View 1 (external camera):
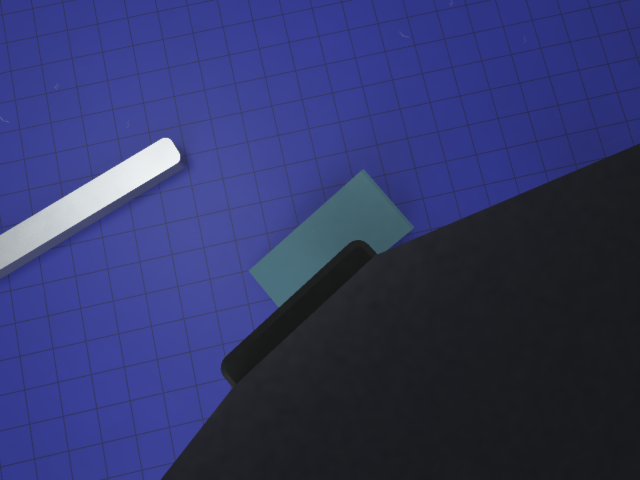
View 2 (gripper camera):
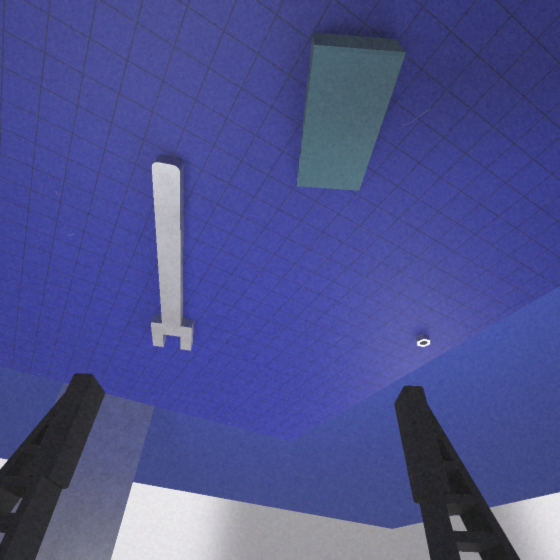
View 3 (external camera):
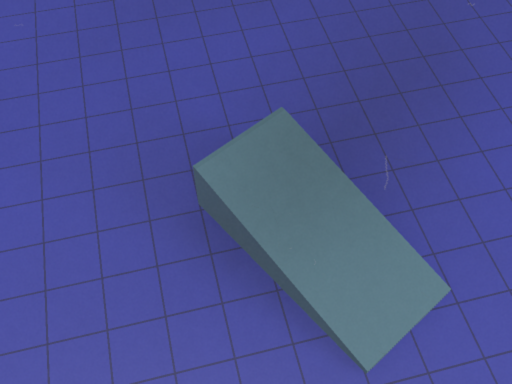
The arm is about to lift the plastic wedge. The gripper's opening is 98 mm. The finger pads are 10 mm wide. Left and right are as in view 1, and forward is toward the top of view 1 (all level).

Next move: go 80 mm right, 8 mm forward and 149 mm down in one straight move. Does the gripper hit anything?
No.
